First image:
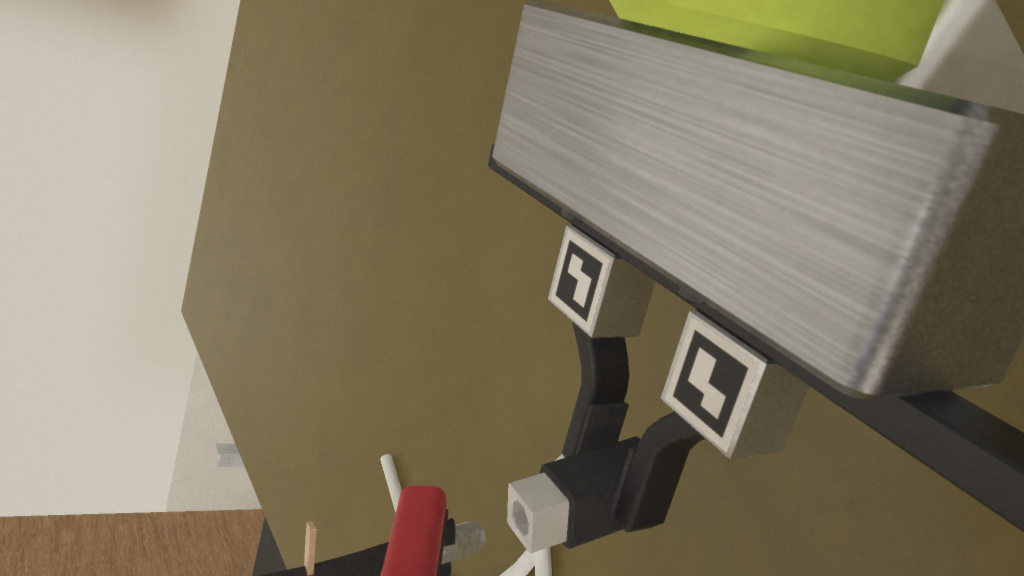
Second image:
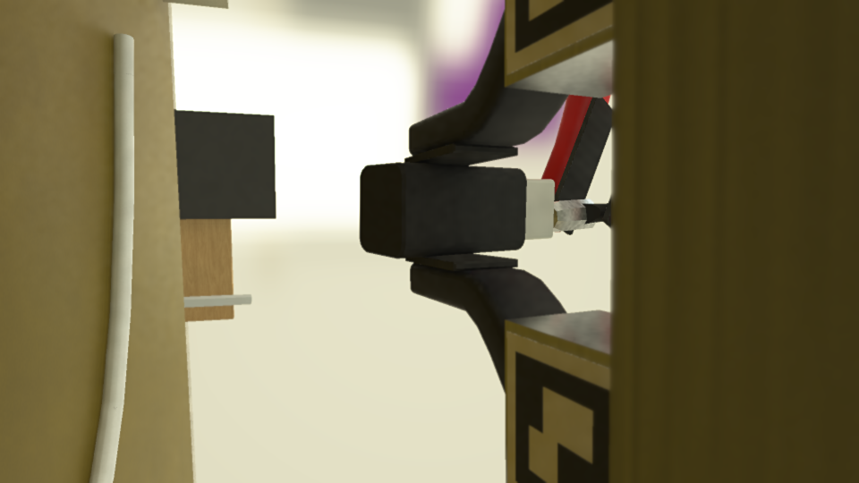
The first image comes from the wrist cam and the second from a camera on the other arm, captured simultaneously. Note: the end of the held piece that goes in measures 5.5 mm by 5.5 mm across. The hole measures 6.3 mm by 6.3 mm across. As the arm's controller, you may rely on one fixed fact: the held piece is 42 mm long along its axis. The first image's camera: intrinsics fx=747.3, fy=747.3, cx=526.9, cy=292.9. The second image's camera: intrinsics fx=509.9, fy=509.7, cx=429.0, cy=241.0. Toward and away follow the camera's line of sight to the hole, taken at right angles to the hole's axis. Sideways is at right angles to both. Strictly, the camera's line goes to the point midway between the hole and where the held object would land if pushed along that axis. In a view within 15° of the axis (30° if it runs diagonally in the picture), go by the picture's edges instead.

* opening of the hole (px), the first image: (519, 518)
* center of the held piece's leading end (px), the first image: (480, 534)
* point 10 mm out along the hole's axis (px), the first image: (469, 535)
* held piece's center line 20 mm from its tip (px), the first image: (374, 566)
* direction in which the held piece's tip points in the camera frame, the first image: [0.85, -0.10, 0.52]
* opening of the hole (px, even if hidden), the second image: (532, 208)
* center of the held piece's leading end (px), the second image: (549, 217)
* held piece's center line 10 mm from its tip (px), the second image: (589, 213)
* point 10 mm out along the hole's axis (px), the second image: (571, 208)
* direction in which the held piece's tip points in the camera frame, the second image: [-0.87, 0.09, -0.49]
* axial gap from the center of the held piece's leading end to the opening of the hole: 7.0 mm
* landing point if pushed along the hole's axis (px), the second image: (521, 217)
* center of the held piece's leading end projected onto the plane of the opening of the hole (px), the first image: (514, 522)
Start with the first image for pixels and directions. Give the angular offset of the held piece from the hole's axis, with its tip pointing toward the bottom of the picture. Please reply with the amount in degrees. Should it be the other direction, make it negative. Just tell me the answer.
1
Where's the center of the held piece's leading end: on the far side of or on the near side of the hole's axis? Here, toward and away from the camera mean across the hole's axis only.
far side
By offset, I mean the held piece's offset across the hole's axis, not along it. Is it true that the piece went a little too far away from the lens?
Yes
